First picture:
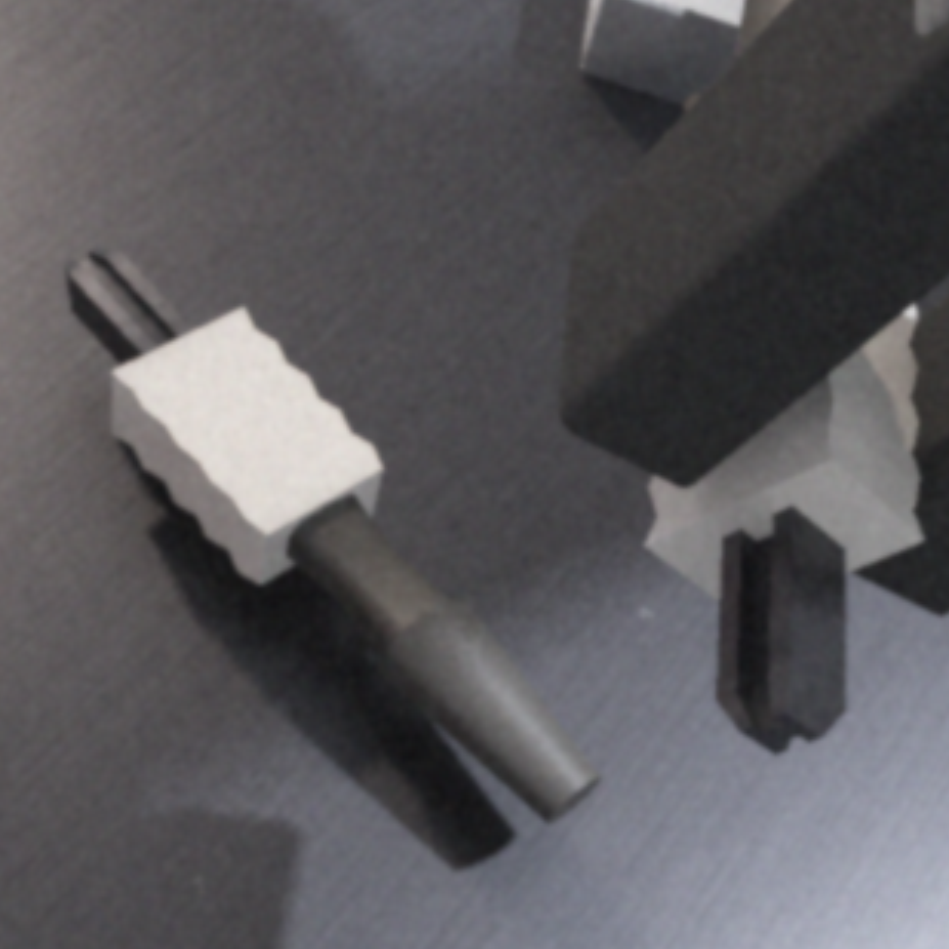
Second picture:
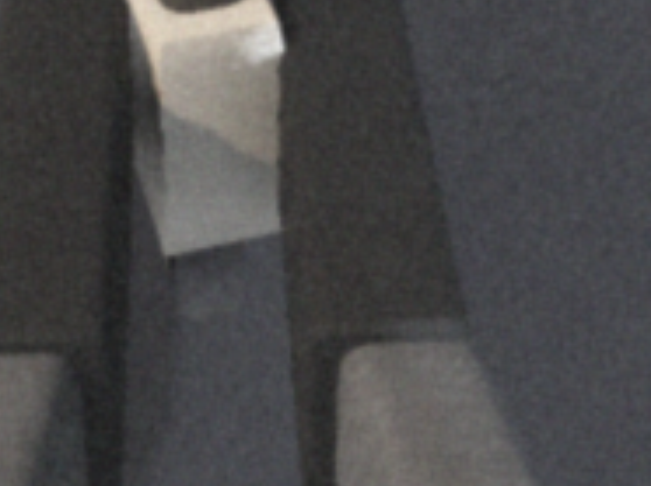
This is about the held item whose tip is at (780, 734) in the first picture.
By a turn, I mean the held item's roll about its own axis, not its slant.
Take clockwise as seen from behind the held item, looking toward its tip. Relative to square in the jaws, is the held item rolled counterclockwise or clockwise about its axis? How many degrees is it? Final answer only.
counterclockwise, 14°
